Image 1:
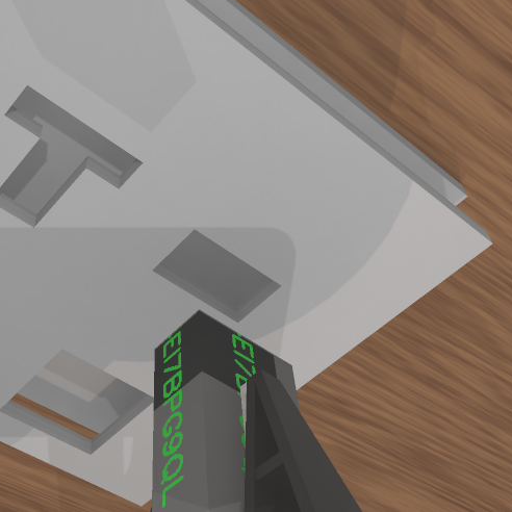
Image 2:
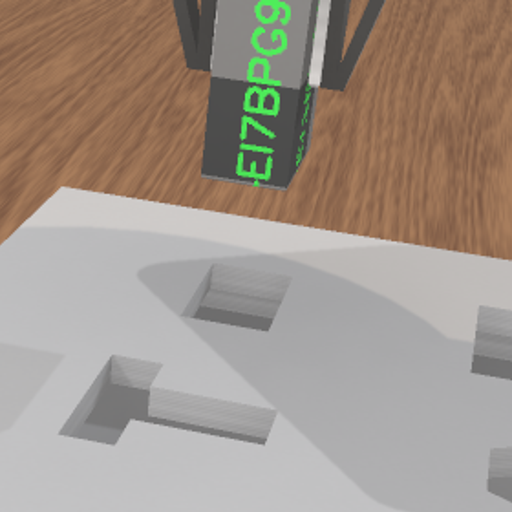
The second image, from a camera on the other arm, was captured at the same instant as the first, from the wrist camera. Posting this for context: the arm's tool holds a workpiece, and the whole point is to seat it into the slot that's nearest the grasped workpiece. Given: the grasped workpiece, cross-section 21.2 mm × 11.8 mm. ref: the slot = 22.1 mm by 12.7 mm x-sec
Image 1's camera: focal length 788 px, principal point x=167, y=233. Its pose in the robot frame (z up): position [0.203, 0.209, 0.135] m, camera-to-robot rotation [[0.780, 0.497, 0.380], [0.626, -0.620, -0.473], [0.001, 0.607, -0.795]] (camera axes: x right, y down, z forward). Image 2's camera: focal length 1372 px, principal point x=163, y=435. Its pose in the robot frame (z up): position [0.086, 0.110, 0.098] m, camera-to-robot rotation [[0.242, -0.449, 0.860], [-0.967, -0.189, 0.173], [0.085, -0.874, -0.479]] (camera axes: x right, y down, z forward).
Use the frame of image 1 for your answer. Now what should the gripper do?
It's lined up and straight, so push it straight in.
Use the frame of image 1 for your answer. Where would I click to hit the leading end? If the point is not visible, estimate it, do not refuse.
x=223, y=356
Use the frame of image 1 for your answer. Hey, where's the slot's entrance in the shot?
x=217, y=278
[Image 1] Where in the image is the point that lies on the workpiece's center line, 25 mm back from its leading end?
x=233, y=480
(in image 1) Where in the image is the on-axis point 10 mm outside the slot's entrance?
x=220, y=314
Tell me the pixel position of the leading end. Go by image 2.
x=257, y=163
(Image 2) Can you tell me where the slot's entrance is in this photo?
x=239, y=295
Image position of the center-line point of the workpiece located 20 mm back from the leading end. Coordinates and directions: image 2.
x=275, y=18
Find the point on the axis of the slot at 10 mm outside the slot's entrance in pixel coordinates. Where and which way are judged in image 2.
x=246, y=231
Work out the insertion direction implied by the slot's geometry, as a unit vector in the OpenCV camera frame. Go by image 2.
[-0.08, 0.87, 0.48]
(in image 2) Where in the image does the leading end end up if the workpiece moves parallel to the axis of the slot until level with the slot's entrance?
x=241, y=295
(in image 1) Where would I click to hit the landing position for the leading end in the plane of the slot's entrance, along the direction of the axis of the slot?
x=217, y=279
